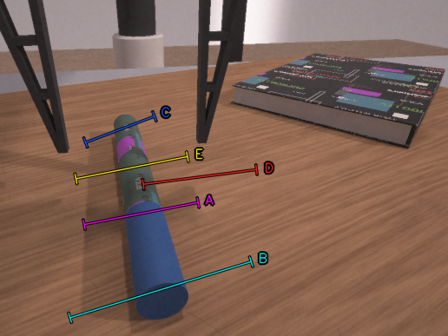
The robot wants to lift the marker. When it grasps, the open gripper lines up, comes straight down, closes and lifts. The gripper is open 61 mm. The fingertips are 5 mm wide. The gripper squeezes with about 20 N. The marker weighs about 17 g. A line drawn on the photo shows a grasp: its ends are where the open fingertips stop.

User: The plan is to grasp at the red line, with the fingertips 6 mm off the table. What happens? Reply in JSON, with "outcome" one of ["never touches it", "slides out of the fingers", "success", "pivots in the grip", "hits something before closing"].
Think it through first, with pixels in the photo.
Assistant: Open fingertips: (143, 184) and (256, 169)
Way in: a finger hits the marker at (136, 170).
Answer: {"outcome": "hits something before closing"}
